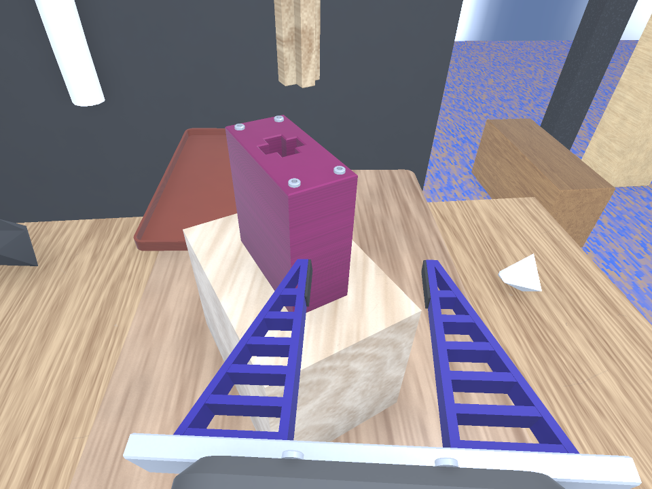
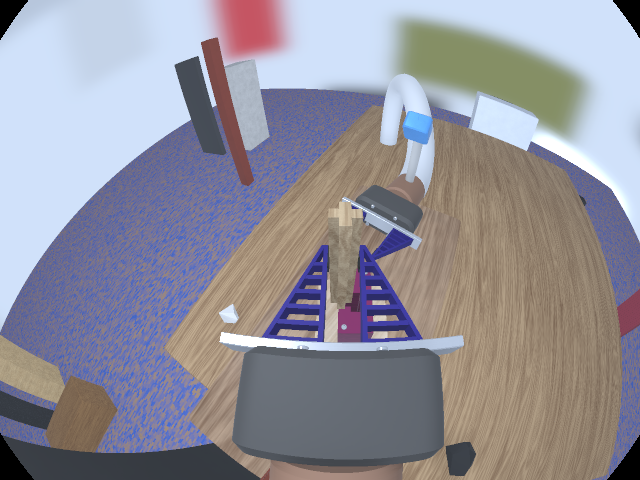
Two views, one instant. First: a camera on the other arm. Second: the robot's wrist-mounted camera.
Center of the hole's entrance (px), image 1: (281, 145)
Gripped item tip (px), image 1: (299, 80)
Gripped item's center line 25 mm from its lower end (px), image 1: (297, 17)
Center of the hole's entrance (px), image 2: (355, 301)
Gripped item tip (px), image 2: (341, 299)
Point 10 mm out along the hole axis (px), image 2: (356, 297)
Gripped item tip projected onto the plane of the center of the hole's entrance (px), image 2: (340, 310)
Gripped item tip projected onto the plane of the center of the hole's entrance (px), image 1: (300, 131)

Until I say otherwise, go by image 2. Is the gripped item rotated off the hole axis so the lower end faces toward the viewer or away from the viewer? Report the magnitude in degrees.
Toward, 0.8 deg

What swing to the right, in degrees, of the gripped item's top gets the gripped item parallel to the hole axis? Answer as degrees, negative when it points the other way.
-0.9

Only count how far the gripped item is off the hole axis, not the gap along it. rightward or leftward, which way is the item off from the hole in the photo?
leftward

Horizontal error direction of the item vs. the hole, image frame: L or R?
L

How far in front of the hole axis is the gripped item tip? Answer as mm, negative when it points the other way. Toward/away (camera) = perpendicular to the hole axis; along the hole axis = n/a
9.8

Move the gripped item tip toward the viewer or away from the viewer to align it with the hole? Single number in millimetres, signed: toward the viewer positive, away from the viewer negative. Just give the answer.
-9.8

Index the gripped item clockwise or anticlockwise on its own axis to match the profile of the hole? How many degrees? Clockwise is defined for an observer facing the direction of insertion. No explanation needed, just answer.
0.0 deg

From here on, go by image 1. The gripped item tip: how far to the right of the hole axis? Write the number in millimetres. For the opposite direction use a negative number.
8.7
